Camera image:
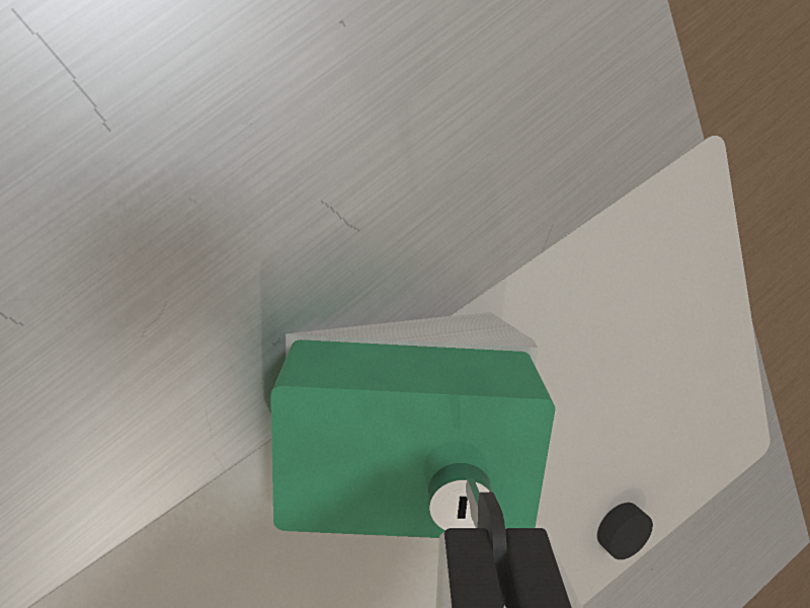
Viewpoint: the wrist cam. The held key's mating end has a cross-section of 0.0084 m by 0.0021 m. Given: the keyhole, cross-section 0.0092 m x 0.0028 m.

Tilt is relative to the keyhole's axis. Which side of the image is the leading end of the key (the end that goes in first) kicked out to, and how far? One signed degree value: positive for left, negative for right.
4°

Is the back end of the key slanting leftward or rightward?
It slants rightward.

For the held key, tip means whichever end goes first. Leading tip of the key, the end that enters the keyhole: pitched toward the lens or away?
Away

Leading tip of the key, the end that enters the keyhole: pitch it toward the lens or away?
Toward the lens

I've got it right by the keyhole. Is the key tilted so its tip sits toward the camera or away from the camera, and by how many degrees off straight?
Tip away from the camera, 16°

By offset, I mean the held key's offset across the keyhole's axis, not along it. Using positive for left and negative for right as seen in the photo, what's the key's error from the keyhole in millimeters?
-3.2 mm

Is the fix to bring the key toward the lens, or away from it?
Away from the lens, 11.0 mm.
